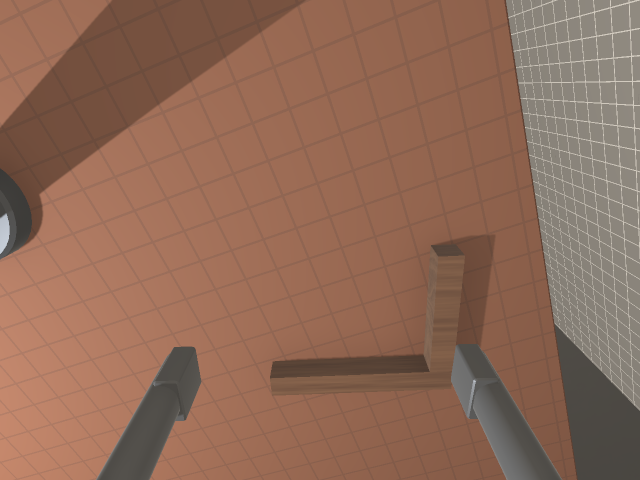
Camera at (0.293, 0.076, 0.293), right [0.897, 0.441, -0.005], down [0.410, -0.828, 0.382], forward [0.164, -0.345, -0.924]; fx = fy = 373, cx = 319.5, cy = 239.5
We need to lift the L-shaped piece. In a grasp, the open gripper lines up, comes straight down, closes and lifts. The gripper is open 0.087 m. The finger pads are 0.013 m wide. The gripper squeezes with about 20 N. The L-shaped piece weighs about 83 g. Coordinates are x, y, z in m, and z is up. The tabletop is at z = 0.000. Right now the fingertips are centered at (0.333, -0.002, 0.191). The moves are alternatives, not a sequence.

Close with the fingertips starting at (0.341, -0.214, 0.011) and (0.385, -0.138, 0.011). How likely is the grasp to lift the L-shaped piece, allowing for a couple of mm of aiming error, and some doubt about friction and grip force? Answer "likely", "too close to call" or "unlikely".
unlikely

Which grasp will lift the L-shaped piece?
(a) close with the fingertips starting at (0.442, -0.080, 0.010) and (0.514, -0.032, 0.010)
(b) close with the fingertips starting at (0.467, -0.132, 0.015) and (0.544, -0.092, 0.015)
(a)

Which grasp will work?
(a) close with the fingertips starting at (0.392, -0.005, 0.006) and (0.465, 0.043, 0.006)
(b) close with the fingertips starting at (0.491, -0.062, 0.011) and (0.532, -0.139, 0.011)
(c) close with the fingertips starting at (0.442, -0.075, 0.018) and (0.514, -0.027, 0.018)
(c)

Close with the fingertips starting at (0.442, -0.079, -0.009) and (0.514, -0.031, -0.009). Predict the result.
A finger hits the table on the way in.

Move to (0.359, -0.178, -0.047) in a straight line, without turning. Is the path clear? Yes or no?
No
